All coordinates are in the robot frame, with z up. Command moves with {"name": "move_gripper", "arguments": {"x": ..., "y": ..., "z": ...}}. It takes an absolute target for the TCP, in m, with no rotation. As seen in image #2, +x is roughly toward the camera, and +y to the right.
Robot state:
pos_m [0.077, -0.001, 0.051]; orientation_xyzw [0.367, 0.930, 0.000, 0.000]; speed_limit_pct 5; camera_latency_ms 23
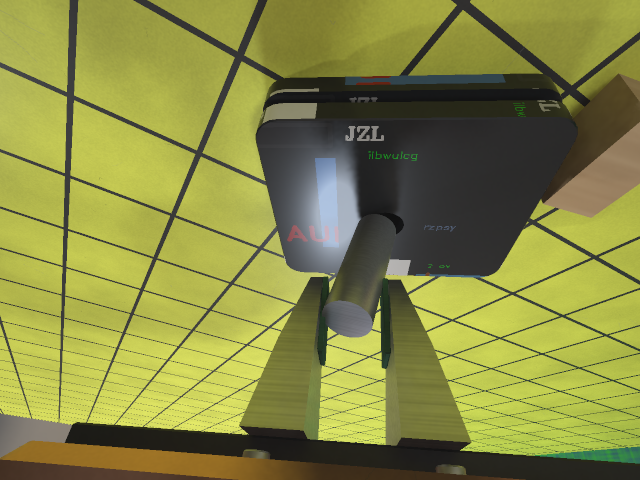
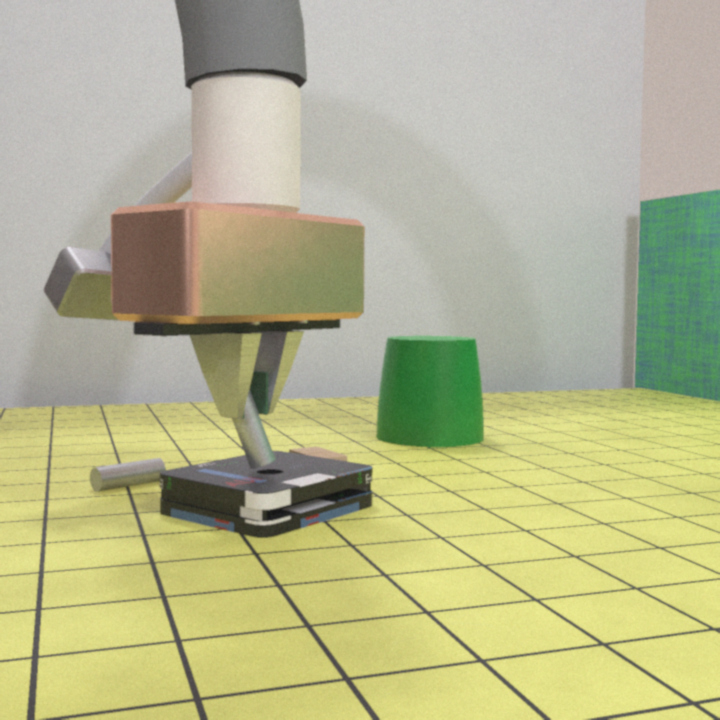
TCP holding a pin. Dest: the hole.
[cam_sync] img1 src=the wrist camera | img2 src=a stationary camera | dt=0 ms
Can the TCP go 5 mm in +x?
{"name": "move_gripper", "arguments": {"x": 0.082, "y": -0.001, "z": 0.051}}

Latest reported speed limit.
5%
